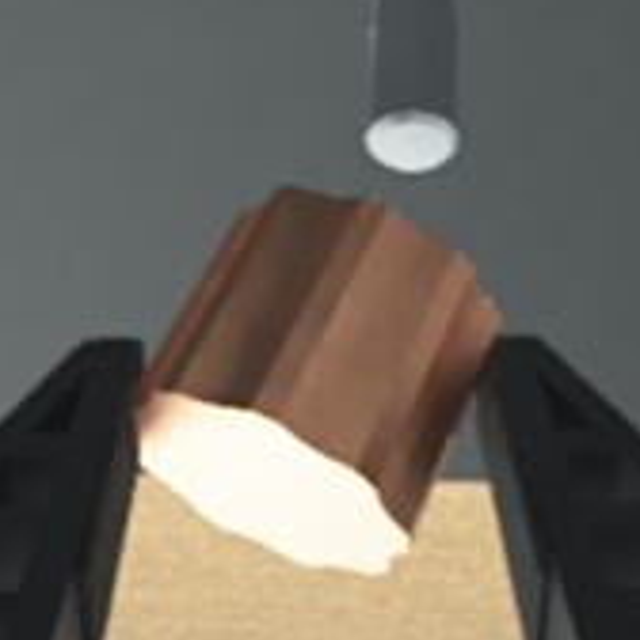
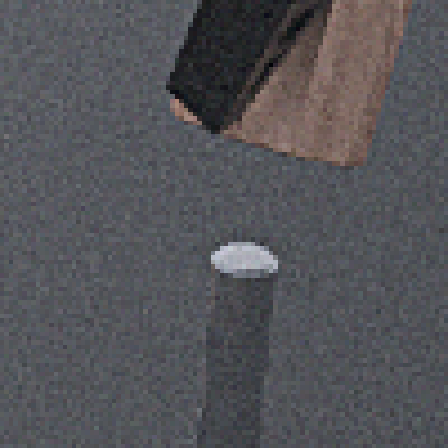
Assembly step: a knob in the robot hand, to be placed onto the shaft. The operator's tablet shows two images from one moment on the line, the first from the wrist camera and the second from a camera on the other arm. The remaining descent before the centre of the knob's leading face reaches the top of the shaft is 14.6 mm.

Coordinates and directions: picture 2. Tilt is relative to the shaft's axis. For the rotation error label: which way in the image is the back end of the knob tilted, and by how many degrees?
Right, 10°

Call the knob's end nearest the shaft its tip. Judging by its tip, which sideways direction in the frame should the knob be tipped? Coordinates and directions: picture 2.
Right

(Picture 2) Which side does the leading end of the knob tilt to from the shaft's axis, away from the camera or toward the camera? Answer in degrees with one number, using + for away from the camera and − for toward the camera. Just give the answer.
-18

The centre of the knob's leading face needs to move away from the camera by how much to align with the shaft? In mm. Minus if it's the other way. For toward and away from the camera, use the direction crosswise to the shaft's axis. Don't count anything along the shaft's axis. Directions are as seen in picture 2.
-3.8

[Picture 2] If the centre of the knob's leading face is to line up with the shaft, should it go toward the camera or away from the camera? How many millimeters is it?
3.8 mm toward
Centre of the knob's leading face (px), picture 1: (366, 279)
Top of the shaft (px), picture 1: (412, 147)
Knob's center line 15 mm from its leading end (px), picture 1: (294, 419)
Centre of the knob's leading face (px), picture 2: (266, 139)
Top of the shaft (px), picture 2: (245, 256)
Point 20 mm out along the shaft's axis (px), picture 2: (259, 111)
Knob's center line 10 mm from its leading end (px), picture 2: (288, 62)
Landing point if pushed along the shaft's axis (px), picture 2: (256, 243)
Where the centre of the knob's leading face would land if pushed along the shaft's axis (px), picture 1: (371, 151)
